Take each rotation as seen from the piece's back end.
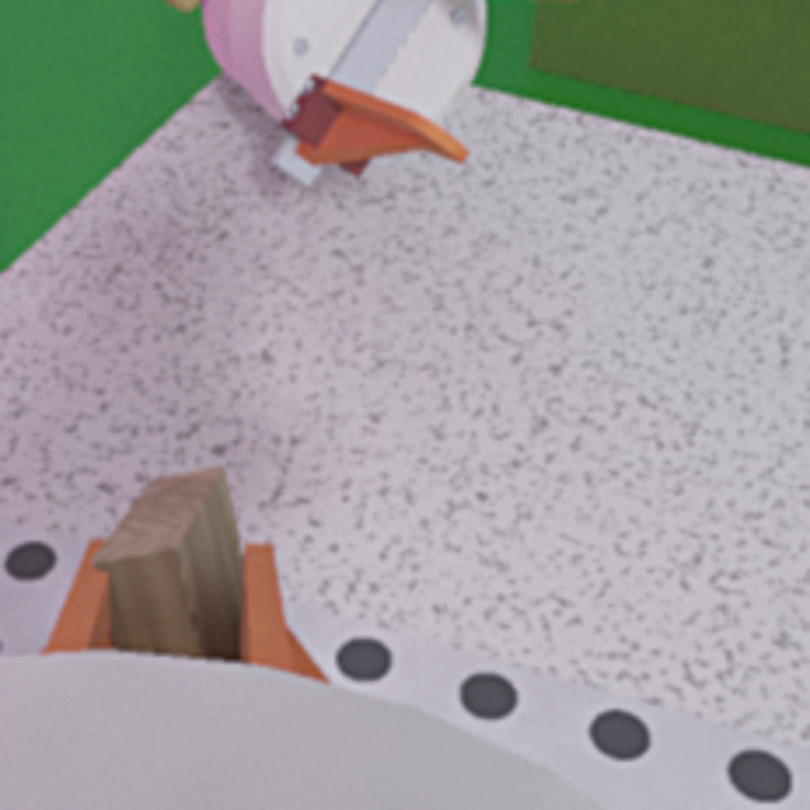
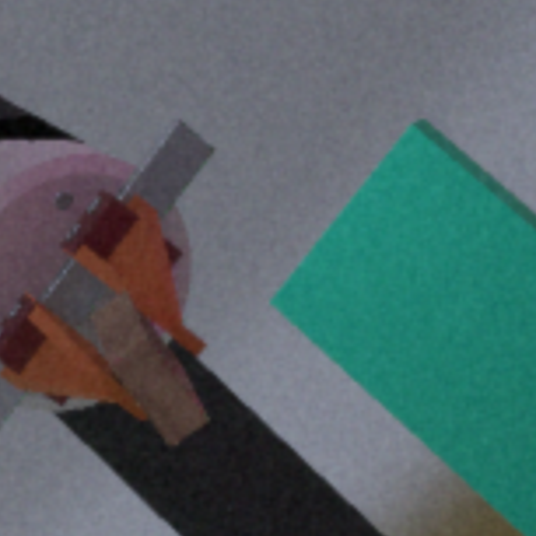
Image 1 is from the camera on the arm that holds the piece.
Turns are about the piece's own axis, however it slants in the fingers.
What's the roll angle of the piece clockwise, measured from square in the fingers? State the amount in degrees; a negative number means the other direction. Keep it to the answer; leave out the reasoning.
-13
